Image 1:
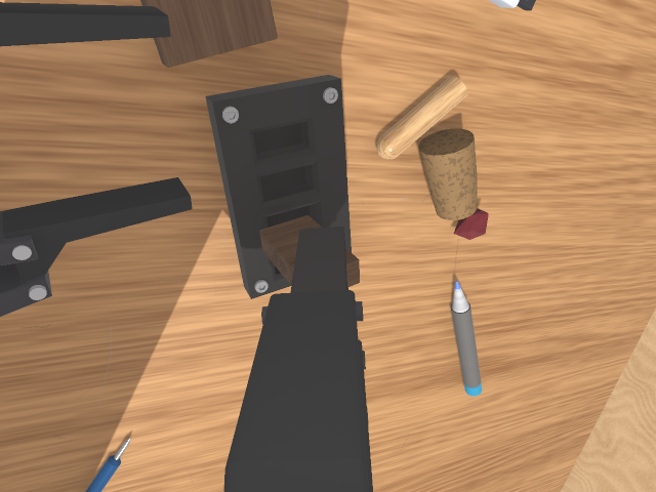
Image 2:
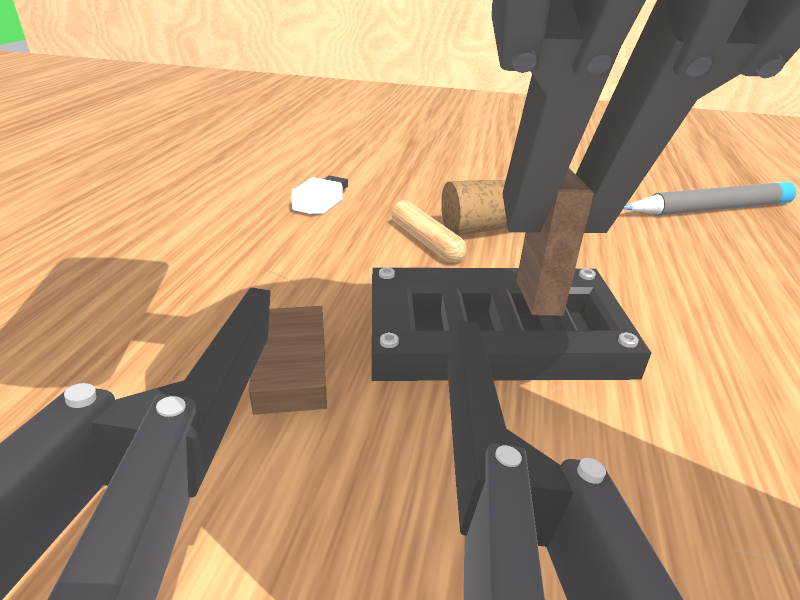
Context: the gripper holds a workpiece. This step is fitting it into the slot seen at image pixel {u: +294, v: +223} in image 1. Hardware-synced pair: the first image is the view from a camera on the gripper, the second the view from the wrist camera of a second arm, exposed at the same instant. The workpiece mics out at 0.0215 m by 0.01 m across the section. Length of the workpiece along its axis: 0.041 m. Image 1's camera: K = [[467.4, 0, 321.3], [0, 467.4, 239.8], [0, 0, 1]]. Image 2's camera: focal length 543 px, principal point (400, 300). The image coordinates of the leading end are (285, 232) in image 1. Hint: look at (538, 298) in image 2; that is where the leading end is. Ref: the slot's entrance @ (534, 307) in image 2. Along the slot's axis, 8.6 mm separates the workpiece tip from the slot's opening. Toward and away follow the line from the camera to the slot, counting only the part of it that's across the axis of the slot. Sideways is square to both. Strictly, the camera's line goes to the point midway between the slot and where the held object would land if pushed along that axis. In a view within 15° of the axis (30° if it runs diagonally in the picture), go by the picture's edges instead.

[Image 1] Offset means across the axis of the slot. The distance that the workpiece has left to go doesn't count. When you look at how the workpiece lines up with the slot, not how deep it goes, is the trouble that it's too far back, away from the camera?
No

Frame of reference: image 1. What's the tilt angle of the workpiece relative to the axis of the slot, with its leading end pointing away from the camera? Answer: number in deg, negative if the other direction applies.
-3

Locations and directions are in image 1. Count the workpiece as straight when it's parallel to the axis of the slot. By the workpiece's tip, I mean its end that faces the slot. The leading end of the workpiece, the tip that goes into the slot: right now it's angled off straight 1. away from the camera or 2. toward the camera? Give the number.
2

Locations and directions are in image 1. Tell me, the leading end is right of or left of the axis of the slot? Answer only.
Left

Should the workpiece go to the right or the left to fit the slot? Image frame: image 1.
It should go to the right.

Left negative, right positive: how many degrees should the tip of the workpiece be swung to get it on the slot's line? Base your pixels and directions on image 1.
2°
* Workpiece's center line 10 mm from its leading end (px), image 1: (295, 243)
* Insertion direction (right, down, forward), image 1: [-0.42, -0.42, 0.80]
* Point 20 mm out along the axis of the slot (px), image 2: (544, 257)
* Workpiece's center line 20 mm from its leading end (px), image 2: (550, 243)
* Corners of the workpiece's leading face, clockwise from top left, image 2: (518, 283), (543, 283), (560, 315), (532, 315)
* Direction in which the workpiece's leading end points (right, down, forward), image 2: [-0.05, 0.86, 0.51]
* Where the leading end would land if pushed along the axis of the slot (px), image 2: (534, 320)
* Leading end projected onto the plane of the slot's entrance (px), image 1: (277, 224)
